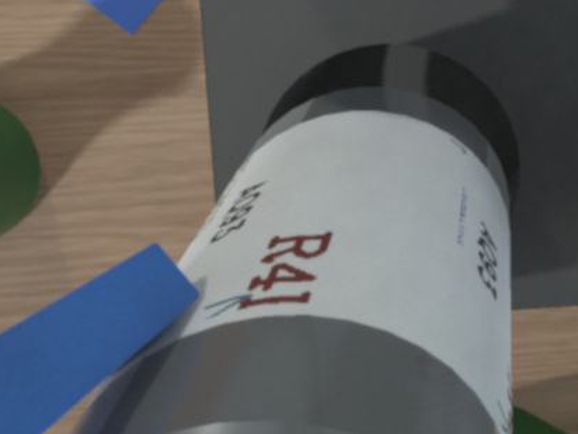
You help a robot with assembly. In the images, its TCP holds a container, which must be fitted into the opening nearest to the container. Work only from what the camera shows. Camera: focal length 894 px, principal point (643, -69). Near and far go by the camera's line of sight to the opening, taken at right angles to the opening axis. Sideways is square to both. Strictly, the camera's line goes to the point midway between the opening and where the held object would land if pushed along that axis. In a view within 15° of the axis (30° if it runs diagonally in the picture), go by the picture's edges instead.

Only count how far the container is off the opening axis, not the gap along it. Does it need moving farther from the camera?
No.
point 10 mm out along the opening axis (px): (381, 186)
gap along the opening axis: 14.6 mm
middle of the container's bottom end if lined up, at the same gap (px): (376, 193)
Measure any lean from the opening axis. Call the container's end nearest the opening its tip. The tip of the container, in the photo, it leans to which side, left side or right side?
left
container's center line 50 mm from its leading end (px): (334, 349)
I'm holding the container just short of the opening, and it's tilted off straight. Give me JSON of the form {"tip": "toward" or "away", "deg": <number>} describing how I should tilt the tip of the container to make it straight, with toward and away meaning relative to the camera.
{"tip": "away", "deg": 3}
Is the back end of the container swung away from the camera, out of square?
Yes
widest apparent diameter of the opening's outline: 263 px
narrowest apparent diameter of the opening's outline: 250 px
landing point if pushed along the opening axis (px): (388, 186)
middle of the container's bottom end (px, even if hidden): (375, 209)
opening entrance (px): (389, 171)
